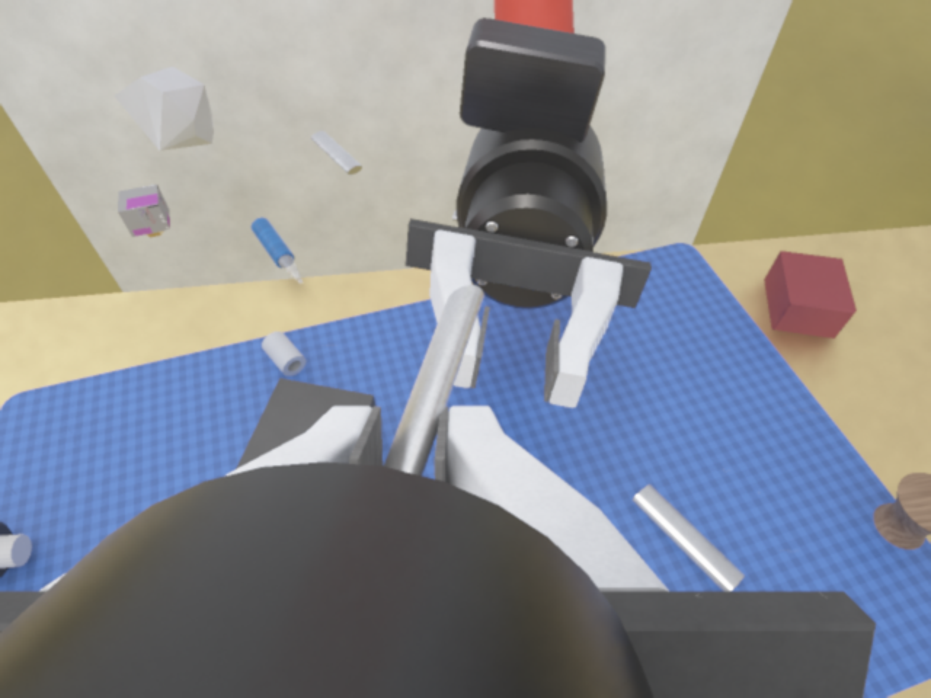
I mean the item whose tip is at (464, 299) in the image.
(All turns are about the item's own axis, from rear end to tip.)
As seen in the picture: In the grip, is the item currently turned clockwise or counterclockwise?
Clockwise
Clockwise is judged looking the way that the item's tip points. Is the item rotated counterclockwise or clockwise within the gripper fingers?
Clockwise
